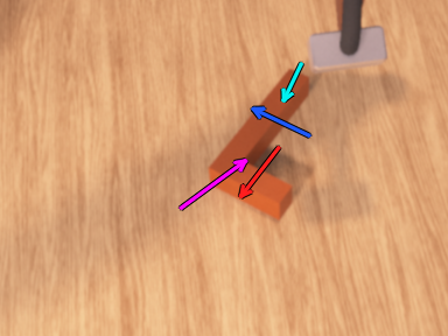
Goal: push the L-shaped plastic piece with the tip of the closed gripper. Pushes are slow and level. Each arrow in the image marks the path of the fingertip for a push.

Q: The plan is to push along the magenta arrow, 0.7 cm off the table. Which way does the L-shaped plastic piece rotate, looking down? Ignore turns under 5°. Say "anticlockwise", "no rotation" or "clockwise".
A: no rotation
